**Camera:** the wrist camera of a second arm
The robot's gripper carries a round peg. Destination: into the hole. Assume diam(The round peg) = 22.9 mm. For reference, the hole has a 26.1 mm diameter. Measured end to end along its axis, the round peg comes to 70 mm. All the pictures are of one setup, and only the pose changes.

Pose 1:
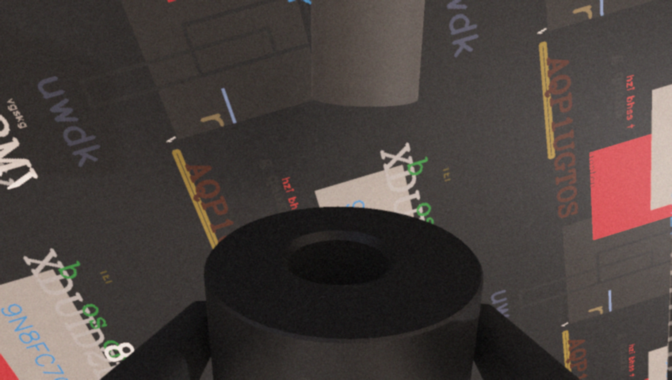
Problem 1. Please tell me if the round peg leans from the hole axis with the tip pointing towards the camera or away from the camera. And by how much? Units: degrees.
0°
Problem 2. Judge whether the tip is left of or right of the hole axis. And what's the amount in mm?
Right, 5.2 mm
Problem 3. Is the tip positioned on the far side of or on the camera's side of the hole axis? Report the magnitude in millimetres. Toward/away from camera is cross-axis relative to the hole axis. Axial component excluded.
Camera's side, 6.5 mm
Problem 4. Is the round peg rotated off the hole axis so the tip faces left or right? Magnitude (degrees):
0°
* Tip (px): (364, 97)
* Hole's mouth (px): (338, 254)
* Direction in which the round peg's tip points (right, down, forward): [-0.01, 0.94, 0.34]

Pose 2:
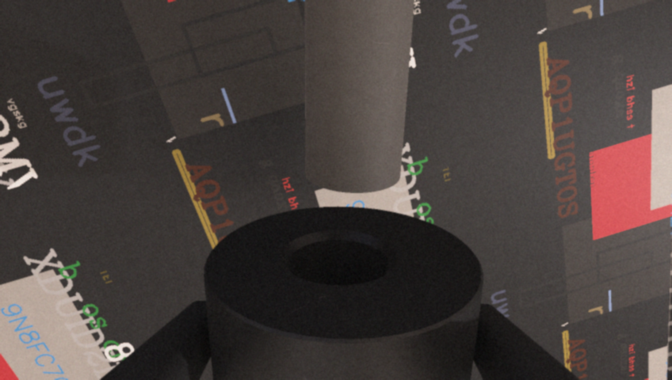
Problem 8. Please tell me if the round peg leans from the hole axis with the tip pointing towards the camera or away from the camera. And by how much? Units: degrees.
Away, 5°
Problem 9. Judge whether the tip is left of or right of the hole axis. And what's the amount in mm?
Right, 3.1 mm
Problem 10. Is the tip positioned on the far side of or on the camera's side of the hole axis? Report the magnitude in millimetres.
Far side, 0.3 mm
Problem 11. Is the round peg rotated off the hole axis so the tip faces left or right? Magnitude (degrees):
Left, 1°
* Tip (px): (352, 173)
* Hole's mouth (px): (338, 254)
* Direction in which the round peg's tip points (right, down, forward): [-0.02, 0.91, 0.41]

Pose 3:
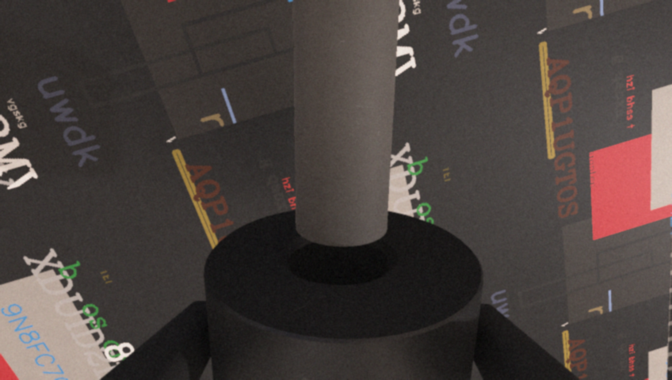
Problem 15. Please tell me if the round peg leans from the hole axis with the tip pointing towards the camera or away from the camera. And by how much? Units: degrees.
0°
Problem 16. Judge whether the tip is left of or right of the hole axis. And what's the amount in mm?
Right, 0.5 mm
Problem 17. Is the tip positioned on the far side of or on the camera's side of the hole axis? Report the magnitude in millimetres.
0.0 mm
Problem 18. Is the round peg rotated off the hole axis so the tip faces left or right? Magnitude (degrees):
0°
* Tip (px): (341, 226)
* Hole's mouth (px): (338, 254)
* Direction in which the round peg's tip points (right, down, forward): [-0.02, 0.94, 0.34]

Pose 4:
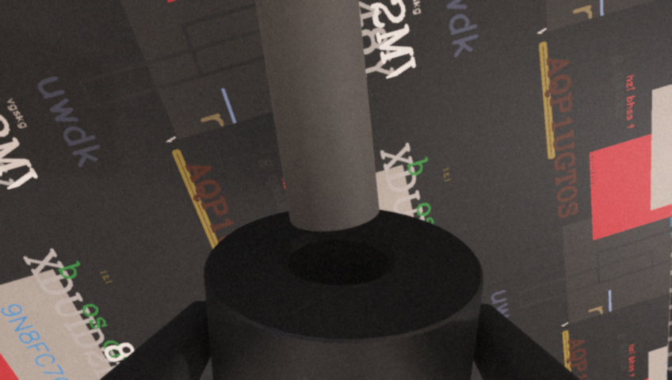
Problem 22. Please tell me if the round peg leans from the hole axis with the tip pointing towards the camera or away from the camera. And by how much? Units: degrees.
Towards, 2°
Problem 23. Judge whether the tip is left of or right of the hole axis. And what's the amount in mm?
Left, 1.2 mm
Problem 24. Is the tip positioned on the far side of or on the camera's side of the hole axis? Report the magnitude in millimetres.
Far side, 2.7 mm
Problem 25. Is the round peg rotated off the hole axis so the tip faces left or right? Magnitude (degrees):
Right, 8°
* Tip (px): (334, 213)
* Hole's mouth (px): (338, 254)
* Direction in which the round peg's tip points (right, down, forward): [0.12, 0.94, 0.31]

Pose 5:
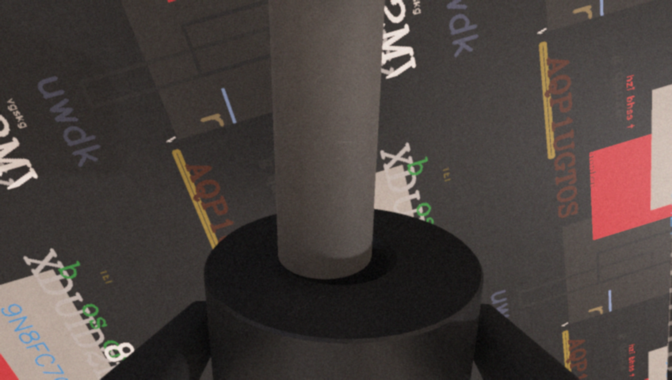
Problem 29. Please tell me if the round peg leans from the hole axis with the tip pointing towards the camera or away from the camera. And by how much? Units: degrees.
Away, 4°
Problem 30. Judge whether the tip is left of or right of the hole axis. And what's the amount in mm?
Left, 3.5 mm
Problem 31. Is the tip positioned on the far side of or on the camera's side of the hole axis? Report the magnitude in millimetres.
Camera's side, 4.9 mm
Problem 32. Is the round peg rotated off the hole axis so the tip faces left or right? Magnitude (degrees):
0°
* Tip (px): (324, 252)
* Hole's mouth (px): (338, 254)
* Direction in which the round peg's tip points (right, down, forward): [-0.02, 0.91, 0.41]

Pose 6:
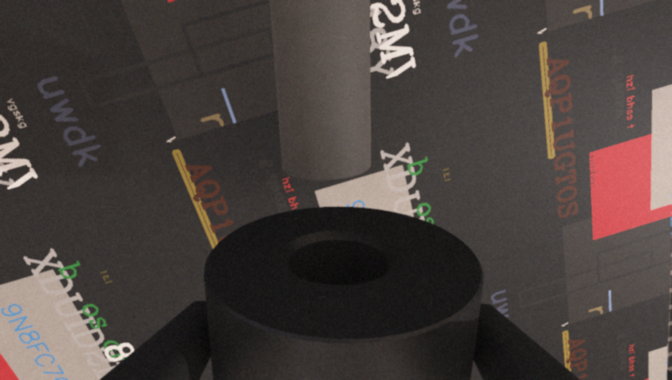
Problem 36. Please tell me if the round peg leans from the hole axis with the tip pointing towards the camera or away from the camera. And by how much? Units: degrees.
Away, 1°
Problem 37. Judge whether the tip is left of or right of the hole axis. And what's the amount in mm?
Left, 3.4 mm
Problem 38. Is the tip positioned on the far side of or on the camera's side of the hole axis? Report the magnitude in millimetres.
Far side, 8.2 mm
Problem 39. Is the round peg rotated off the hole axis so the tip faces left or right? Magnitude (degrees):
Right, 3°
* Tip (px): (326, 165)
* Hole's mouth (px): (338, 254)
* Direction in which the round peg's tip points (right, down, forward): [0.03, 0.93, 0.36]

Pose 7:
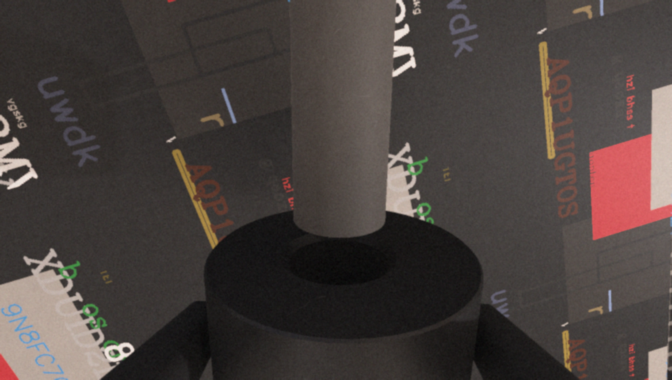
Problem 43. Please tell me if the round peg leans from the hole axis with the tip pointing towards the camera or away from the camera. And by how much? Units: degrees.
0°
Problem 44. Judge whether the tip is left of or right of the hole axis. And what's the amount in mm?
0.0 mm
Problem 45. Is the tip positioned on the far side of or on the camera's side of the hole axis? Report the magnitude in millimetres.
0.0 mm
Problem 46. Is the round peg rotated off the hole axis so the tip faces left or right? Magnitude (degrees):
0°
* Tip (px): (339, 217)
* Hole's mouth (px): (338, 254)
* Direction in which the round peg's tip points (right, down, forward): [-0.01, 0.94, 0.34]

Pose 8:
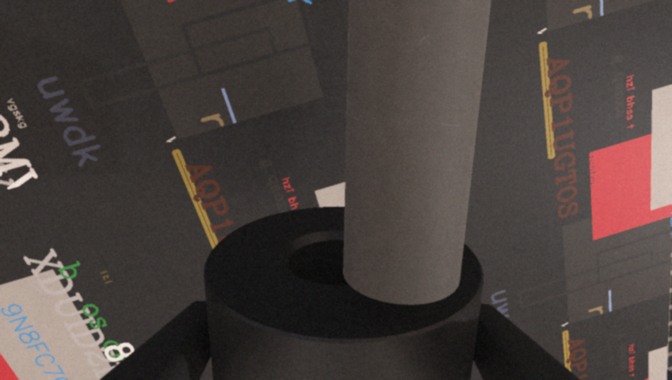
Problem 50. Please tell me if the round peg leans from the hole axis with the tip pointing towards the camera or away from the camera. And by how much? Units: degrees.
0°
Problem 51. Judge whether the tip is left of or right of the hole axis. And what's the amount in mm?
Right, 14.0 mm
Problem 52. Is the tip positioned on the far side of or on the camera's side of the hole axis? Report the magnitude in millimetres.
Camera's side, 26.1 mm
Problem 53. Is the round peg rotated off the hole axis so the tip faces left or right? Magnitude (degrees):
0°
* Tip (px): (400, 272)
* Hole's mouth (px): (338, 254)
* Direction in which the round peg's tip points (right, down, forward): [-0.01, 0.94, 0.34]
